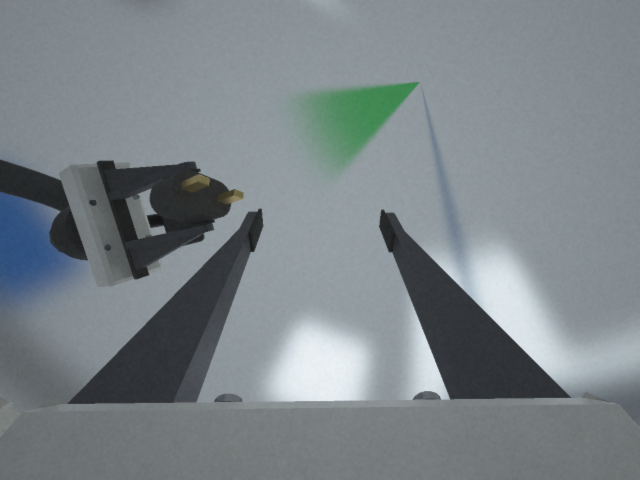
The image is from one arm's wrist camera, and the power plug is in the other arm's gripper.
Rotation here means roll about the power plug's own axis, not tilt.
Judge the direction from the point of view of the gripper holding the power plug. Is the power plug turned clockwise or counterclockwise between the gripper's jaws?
Counterclockwise
